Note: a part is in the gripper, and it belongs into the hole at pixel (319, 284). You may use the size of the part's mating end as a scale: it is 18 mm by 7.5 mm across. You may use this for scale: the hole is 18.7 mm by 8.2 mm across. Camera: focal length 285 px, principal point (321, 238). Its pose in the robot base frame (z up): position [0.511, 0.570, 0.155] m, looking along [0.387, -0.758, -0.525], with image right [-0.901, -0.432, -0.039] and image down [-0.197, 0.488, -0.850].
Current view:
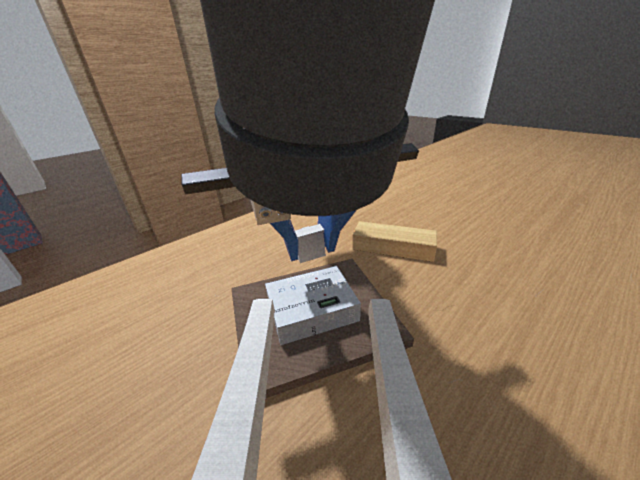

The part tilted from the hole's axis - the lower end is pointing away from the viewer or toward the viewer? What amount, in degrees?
1° away
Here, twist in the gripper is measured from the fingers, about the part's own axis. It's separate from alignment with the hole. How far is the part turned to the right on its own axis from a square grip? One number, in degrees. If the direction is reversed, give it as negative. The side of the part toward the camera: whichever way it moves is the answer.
0
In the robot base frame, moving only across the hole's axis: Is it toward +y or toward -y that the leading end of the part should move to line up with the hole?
+y
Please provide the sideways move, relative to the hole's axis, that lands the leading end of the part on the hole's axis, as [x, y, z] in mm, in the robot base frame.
[-6.2, 2.4, 0.0]
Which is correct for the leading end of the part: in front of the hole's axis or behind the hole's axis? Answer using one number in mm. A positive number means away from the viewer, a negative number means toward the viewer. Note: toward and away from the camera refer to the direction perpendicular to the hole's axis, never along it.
5
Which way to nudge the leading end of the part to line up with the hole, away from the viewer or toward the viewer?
toward
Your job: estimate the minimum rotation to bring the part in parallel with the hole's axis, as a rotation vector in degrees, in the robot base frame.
[3, -3, 0]
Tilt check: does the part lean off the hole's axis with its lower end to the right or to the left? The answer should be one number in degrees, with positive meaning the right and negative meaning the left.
4
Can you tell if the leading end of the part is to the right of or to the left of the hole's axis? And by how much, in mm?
4 mm left
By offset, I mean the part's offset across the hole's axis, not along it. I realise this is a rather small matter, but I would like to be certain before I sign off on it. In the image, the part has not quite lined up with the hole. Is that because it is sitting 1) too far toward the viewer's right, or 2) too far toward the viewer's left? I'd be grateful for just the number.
2
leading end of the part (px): (311, 256)
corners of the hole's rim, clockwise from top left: (304, 284), (330, 277), (334, 284), (308, 291)
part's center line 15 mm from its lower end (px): (308, 238)
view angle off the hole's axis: 49°
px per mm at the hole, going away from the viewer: 1.0
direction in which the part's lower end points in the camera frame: [0.11, 0.83, 0.54]
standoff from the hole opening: 20 mm
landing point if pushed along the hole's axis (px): (313, 280)
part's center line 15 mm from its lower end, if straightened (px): (310, 237)
